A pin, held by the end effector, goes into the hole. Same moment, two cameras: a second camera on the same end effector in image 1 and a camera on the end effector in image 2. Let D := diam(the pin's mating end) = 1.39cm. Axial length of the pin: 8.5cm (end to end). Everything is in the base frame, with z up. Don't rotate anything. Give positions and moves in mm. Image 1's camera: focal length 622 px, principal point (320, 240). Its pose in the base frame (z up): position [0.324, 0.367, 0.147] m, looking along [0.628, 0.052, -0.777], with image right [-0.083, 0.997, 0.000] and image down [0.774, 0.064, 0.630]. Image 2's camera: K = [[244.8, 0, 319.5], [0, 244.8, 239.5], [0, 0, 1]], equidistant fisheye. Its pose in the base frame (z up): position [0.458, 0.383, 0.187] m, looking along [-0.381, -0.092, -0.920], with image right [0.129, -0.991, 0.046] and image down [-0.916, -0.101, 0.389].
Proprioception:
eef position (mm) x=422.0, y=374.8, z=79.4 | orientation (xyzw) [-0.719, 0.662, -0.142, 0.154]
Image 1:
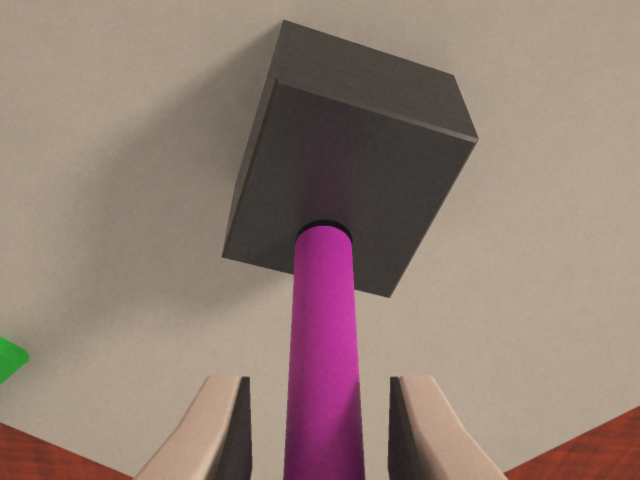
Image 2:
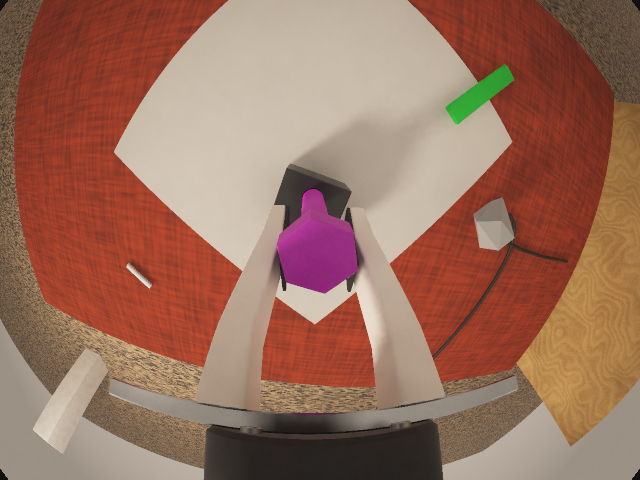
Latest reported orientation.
[-0.719, 0.662, -0.142, 0.154]
